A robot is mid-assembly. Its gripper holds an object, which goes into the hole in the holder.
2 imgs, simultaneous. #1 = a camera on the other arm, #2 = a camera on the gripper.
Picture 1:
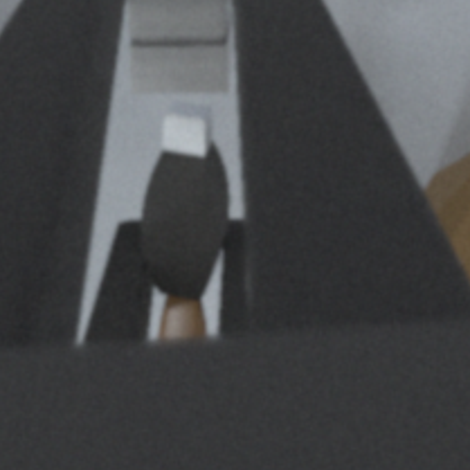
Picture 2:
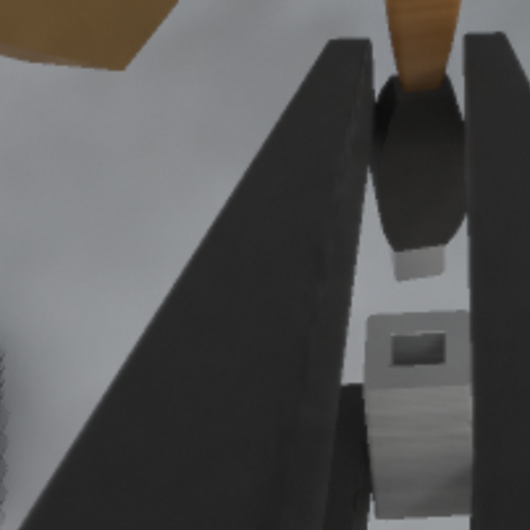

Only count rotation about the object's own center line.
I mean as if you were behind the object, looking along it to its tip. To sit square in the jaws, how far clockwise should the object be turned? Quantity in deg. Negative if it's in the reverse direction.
+11
